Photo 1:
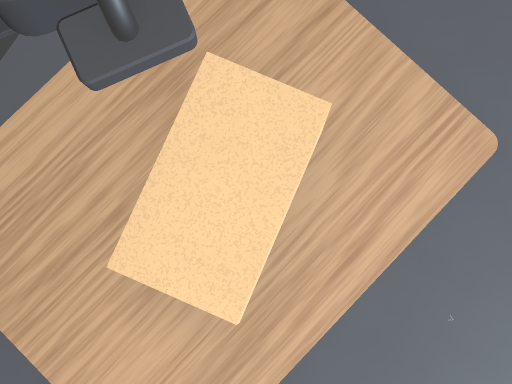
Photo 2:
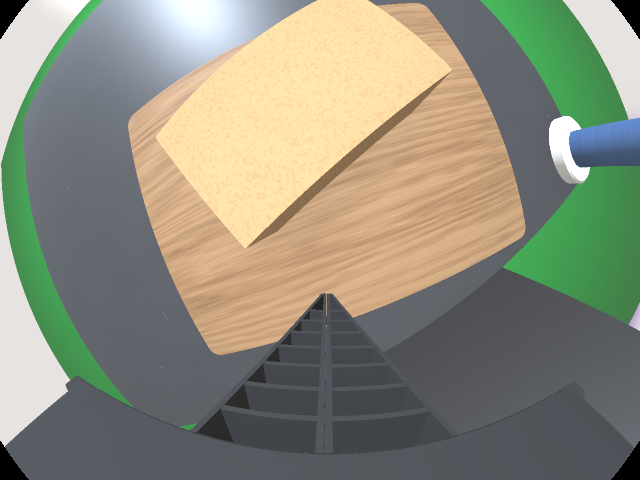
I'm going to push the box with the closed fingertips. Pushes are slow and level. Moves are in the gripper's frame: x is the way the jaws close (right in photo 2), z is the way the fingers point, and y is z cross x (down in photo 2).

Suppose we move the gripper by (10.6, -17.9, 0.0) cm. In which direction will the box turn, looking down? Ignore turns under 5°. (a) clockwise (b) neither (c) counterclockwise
b

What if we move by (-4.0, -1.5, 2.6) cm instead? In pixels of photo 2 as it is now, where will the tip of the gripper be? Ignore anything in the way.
(266, 262)

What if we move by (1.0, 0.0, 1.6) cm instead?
(342, 291)
